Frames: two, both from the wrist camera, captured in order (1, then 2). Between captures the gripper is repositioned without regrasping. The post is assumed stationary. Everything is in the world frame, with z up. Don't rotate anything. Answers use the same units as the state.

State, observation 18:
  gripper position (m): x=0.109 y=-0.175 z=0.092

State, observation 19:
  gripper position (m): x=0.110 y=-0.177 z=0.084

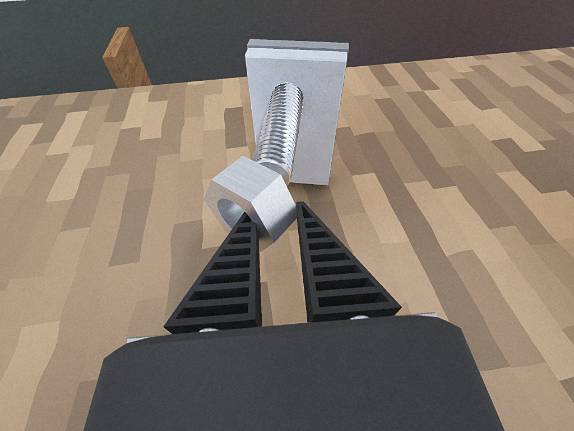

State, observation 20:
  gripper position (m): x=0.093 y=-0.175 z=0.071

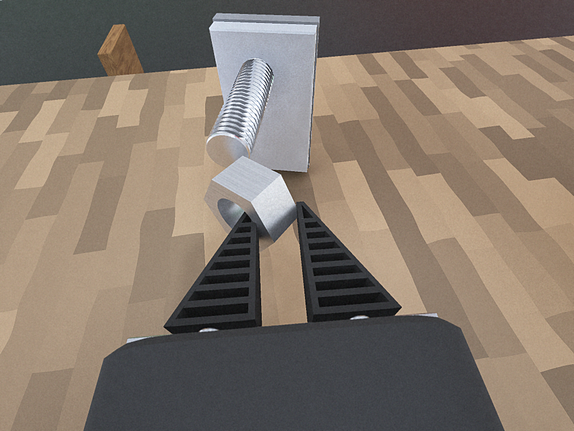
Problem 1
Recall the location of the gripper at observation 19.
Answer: x=0.110 y=-0.177 z=0.084
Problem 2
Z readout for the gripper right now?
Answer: 0.071
